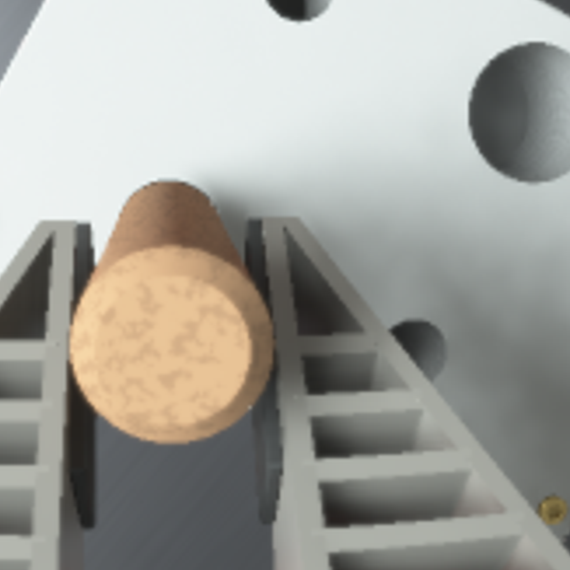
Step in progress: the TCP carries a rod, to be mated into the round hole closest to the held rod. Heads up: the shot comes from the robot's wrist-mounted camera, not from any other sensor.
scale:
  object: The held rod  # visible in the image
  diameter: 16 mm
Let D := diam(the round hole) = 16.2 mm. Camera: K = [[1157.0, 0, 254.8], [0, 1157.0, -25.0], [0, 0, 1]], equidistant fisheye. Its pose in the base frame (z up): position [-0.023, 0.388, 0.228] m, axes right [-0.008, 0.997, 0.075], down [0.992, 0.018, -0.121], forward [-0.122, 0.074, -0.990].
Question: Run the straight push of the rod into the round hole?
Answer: Yes. It's lined up and straight, so push it straight in.

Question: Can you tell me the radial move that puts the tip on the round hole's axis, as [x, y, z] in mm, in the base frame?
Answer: [0.0, 0.0, 0.0]

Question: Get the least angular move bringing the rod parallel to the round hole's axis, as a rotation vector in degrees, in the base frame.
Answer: [0, 0, 0]

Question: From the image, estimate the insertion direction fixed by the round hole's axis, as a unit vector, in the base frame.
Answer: [0.00, 0.00, -1.00]
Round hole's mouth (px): [169, 231]
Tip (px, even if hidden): [169, 232]
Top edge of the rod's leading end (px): [169, 193]
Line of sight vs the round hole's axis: 5.7 degrees

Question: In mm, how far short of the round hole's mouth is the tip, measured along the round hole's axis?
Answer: Can't tell exactly when looking along the axis: roughly 0 to 8 mm. A look from the side would settle it.
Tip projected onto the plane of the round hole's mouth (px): [169, 232]
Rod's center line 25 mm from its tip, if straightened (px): [169, 250]
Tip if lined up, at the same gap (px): [169, 232]
